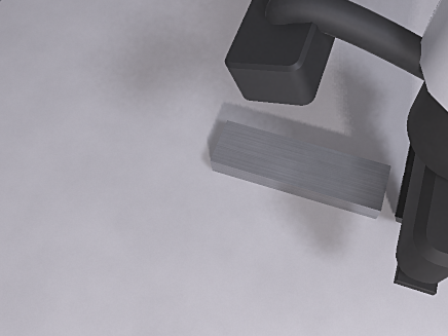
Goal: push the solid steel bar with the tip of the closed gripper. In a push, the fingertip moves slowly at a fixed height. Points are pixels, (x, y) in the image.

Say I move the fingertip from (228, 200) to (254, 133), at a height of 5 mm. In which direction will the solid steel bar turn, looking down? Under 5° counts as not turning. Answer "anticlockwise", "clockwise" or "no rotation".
clockwise
